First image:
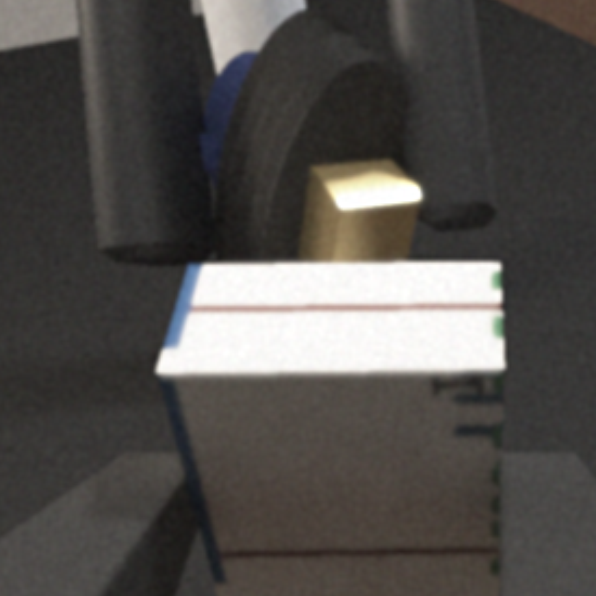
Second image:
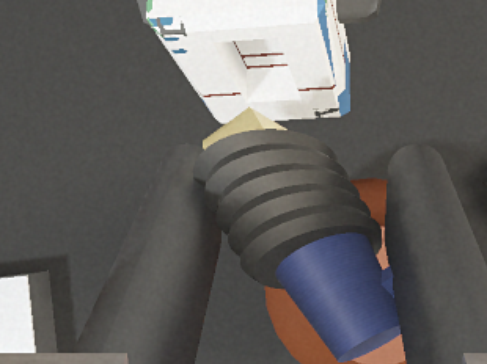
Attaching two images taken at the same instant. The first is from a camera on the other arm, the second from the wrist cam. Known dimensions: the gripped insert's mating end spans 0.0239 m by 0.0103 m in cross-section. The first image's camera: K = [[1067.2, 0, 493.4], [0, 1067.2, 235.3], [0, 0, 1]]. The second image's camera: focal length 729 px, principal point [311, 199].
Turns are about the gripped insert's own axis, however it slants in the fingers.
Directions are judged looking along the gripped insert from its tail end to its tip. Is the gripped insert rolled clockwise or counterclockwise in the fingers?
counterclockwise
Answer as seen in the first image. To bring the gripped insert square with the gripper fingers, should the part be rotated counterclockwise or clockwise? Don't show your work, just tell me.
counterclockwise
